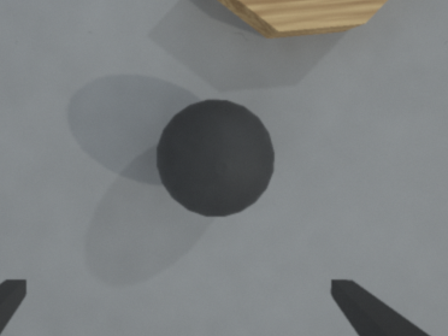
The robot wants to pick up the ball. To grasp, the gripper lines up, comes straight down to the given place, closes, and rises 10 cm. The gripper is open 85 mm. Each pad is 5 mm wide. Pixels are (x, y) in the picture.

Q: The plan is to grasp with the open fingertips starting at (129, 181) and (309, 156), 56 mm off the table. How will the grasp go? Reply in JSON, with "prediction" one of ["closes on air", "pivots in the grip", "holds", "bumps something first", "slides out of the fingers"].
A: {"prediction": "slides out of the fingers"}
